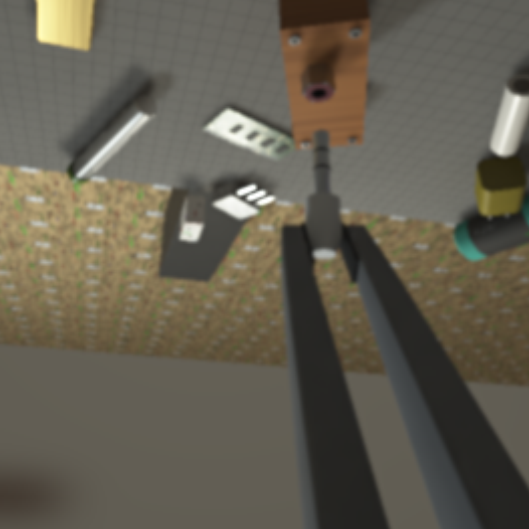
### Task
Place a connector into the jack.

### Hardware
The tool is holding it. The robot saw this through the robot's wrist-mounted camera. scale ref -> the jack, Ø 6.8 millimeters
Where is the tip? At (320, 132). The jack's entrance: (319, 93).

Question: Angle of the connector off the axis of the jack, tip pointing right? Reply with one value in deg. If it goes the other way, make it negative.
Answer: 3

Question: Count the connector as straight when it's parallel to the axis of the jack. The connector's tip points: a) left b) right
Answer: b

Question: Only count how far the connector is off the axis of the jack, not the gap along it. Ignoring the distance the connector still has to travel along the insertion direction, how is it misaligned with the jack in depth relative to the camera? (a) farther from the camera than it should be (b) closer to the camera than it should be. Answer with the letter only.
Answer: b

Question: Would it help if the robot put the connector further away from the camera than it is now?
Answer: Yes
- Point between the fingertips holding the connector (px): (321, 233)
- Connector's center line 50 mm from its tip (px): (324, 252)
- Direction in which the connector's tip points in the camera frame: [0.08, -0.86, 0.51]
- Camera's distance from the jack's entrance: 23.2 cm
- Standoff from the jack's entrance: 24.4 mm
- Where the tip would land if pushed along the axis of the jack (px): (317, 83)
